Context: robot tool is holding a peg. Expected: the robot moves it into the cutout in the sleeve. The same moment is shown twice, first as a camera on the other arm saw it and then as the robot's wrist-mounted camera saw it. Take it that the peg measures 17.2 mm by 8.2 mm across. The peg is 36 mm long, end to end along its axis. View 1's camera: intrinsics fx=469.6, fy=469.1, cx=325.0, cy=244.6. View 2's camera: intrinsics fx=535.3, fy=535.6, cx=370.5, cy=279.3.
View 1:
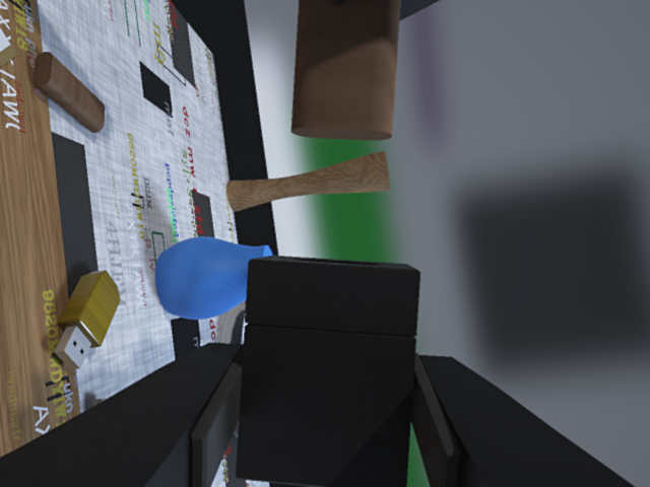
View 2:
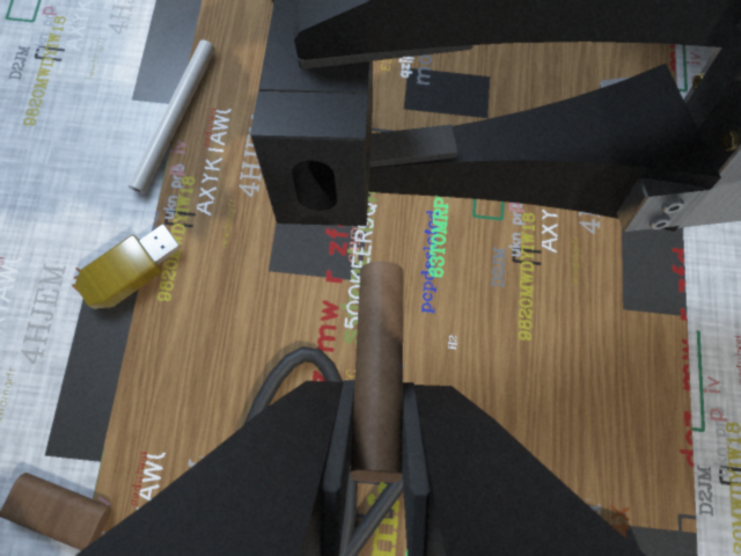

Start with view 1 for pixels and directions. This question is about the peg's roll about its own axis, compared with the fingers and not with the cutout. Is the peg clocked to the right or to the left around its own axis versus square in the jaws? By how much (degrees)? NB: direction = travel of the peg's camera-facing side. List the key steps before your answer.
Across its tip, its midline runs from (291, 132) to (391, 136)
Square in the fingers, that would run from (291, 132) to (391, 136)
So it's rolled about 0°
Answer: 0°

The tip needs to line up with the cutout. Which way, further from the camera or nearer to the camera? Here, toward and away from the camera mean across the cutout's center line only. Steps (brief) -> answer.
View 1: tip at (341, 134), cutout at (336, 261)
View 2: tip at (381, 282), cutout at (315, 187)
Let g be the gap along the axis, d the offset away from view 1's camera, and s the offset to the right in view 1
s ≈ -0.6 mm
In view 1 it looks 21.7 mm out along the axis: 1.0 g + 0.05 d = 21.7
In view 2 it looks 14.7 mm across the axis (right is positive): -0.98 d - 0.21 s = 14.7
Solving: g = 22.4 mm, d = -14.9 mm
Answer: Further

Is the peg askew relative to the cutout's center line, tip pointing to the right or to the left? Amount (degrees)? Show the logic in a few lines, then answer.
Tip at (341, 134)
20 mm back along its center line: (348, 15)
If it were straight, that would be at (348, 16)
The difference has a component of 0.1 px to the left
At about 5.91 px/mm, that's 0.1 / 5.91 = 0.0 mm
Its tail end leans asin(0.0 / 20) = 0° that way
Answer: 0°
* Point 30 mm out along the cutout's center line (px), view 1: (345, 113)
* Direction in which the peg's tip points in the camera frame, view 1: [-0.06, 1.00, 0.02]
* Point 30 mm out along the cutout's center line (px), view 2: (302, 315)
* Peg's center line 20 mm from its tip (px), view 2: (378, 381)
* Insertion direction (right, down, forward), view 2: [0.04, -0.89, 0.45]
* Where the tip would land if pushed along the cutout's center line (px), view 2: (384, 188)
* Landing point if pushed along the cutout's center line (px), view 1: (333, 265)

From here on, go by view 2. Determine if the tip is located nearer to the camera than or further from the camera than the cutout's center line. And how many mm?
1.3 mm nearer

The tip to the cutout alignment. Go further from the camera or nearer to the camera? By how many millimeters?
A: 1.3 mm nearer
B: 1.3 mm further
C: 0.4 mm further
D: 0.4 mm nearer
B
